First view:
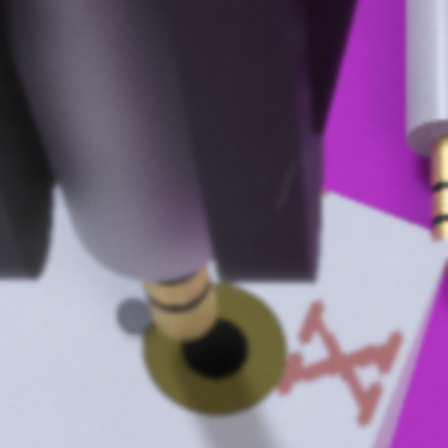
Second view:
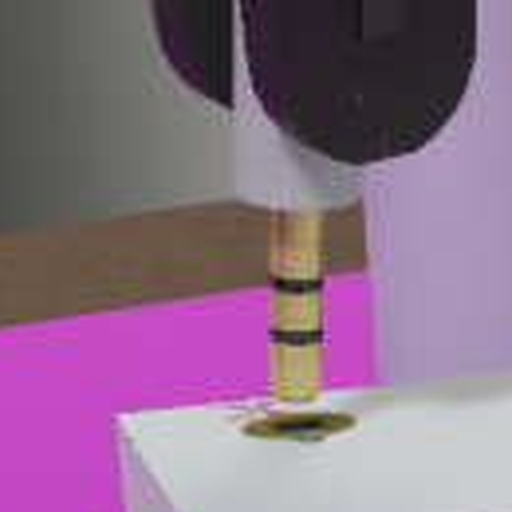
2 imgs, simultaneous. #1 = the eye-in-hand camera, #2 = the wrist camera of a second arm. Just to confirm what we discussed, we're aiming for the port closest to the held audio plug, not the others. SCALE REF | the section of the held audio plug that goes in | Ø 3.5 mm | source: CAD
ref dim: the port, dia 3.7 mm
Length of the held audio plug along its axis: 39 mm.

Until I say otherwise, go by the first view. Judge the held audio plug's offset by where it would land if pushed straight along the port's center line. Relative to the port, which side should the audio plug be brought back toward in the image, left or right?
Right

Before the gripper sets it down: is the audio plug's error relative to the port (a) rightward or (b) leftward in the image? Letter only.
b

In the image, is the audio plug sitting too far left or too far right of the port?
Left

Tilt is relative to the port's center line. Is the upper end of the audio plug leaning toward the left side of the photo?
Yes

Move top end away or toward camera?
away

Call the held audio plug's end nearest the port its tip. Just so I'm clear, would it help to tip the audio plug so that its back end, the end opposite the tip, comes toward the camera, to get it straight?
No

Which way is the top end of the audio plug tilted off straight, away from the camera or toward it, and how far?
Toward the camera, 2 degrees

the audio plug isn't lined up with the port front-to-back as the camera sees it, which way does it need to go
forward, toward the camera

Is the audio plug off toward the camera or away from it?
away
